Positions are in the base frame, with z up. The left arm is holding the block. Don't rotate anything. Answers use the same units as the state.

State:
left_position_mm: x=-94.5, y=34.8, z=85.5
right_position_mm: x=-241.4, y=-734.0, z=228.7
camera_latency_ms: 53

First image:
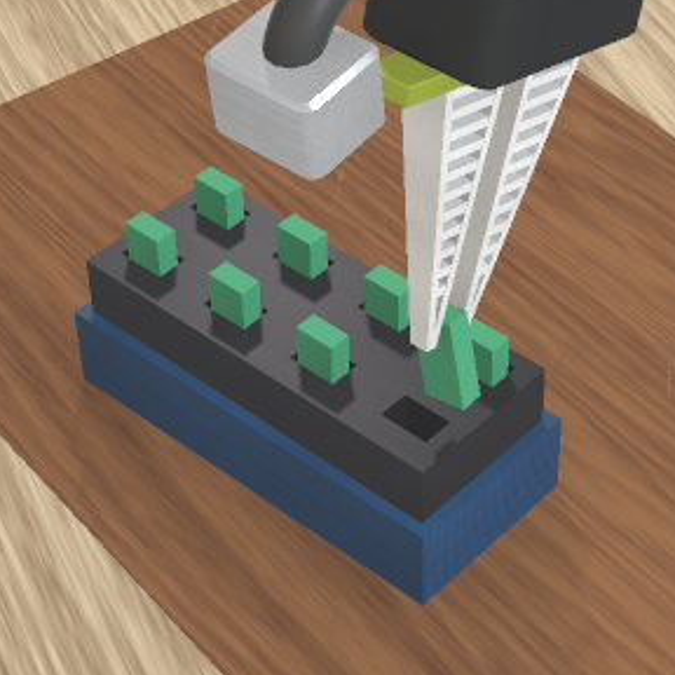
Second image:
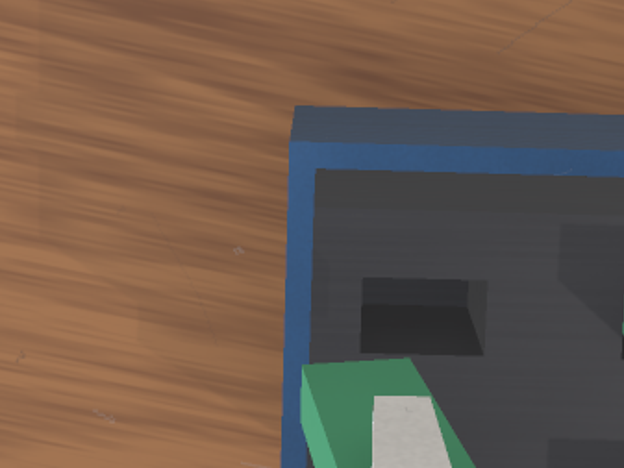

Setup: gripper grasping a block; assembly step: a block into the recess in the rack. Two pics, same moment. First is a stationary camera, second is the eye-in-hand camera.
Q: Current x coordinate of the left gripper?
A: -94.5

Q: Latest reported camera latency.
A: 53 ms

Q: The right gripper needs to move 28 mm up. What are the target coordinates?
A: x=-241.4, y=-734.0, z=256.7
